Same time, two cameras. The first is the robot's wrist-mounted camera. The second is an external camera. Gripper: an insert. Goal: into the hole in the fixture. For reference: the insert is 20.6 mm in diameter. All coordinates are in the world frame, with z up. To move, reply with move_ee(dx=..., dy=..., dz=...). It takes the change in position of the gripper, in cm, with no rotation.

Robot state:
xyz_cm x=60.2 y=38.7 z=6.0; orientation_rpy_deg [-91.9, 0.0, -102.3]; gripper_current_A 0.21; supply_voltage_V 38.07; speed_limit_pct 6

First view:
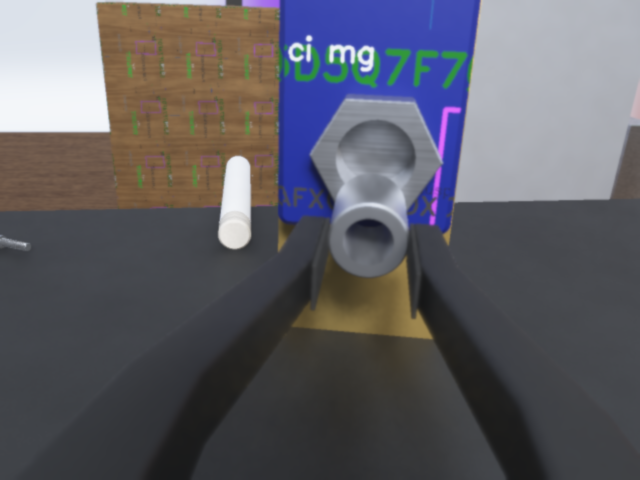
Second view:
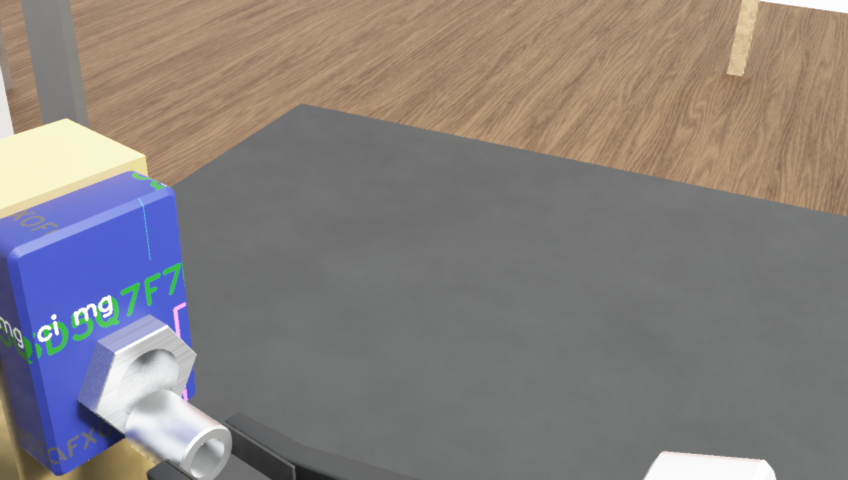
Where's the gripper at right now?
x=60.2 y=38.7 z=6.0
